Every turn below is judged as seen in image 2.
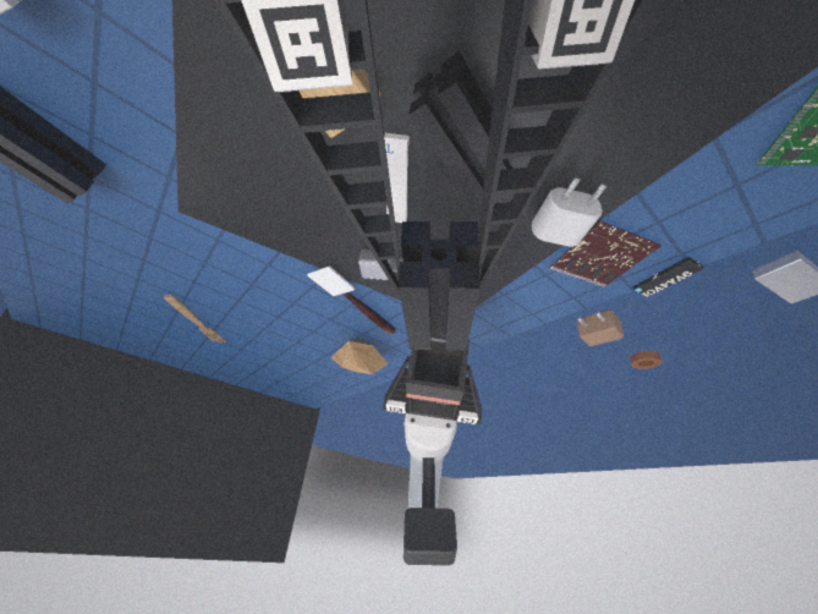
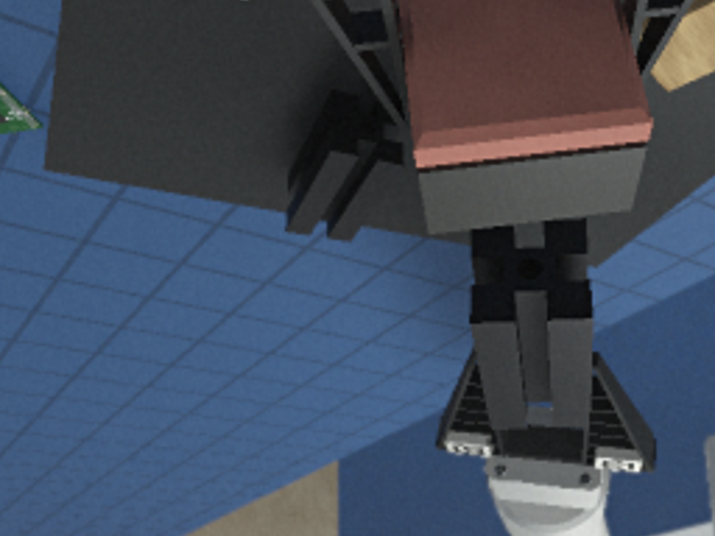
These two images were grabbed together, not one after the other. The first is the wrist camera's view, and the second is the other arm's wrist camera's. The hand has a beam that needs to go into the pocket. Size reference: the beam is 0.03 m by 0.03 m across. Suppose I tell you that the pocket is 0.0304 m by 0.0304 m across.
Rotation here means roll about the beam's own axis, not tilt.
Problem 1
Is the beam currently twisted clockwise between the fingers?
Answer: No
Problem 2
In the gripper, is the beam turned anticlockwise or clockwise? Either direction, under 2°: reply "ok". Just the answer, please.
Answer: Anticlockwise
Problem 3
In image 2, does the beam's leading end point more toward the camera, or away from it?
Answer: Toward
